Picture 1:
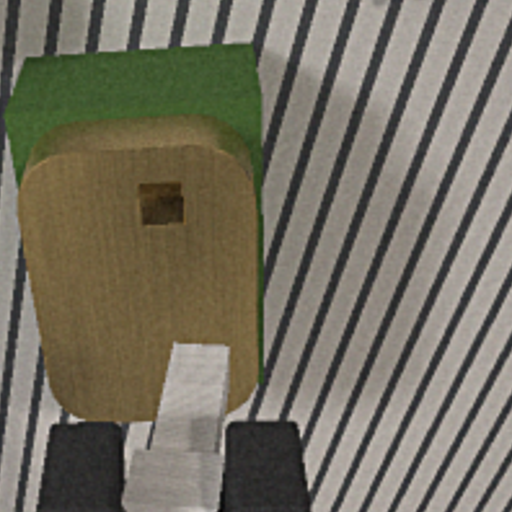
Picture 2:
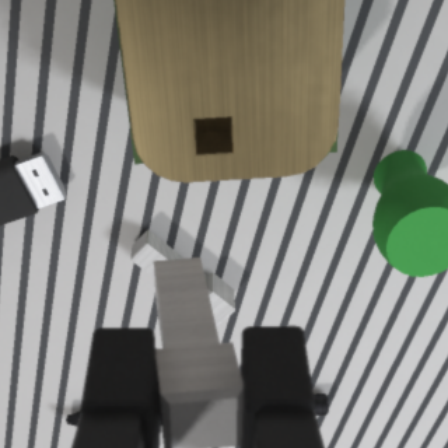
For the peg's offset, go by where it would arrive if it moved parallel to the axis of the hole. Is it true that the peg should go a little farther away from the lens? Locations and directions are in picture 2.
No
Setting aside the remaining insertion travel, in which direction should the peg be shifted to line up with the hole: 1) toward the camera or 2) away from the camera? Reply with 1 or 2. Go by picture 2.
1
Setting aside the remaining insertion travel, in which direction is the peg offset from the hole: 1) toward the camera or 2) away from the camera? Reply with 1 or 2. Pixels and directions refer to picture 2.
2
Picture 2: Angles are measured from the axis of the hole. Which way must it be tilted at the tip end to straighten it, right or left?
right
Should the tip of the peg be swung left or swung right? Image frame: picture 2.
It should be swung right.
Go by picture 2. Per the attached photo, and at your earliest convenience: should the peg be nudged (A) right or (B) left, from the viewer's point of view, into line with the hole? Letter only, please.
A
